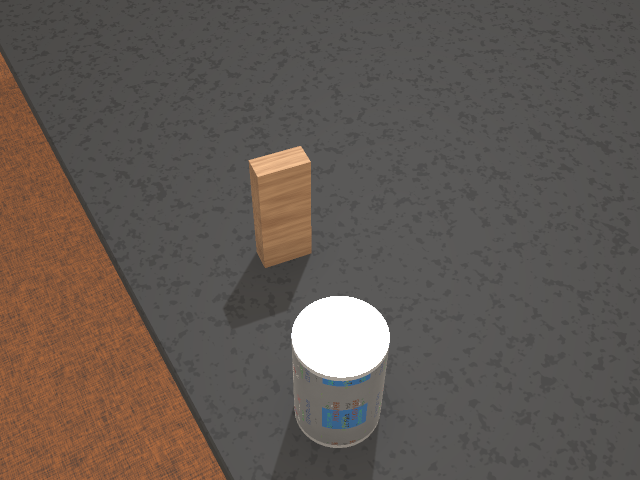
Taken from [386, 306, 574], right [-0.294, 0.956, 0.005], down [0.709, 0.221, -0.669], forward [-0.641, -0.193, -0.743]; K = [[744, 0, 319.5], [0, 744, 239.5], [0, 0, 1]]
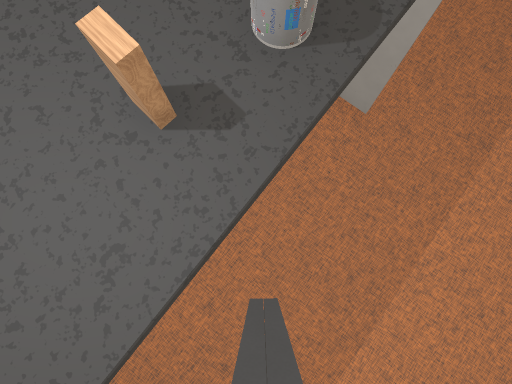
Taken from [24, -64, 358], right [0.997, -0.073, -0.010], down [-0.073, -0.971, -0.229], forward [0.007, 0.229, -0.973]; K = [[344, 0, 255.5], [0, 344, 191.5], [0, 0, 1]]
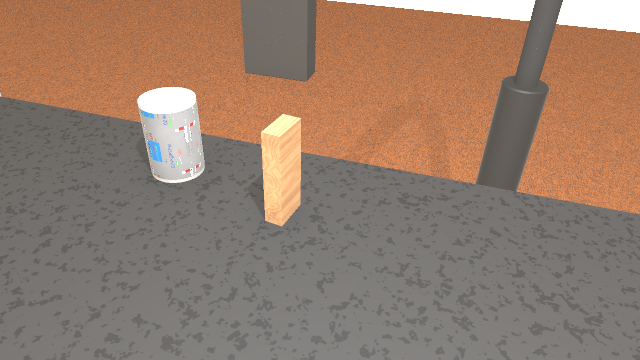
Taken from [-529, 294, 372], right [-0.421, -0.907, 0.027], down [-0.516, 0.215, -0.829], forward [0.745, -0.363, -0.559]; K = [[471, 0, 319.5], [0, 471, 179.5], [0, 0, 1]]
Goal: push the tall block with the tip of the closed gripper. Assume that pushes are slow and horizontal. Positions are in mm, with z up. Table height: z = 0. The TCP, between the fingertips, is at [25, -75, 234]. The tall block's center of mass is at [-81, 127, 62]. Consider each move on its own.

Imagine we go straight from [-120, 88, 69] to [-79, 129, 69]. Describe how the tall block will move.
It starts to tip over.

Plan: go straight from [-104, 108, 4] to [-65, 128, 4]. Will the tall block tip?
No
